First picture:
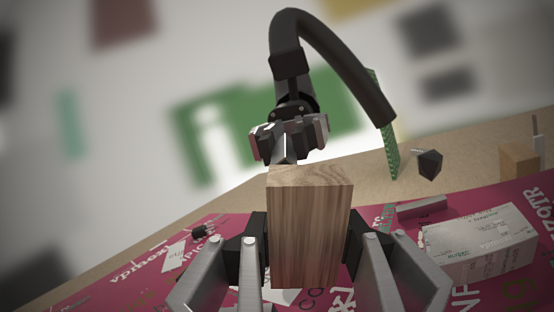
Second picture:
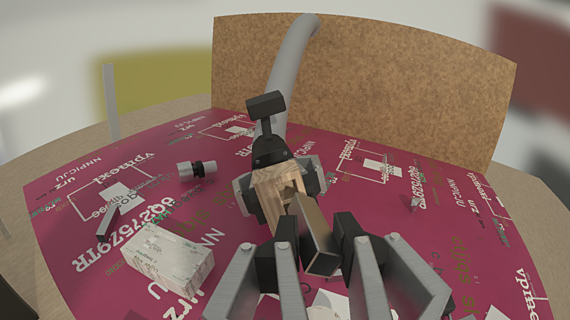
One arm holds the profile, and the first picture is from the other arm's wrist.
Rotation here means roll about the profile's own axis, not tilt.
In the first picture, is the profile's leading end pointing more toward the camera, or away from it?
Toward
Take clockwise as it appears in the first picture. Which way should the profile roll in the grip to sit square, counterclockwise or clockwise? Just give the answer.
Clockwise
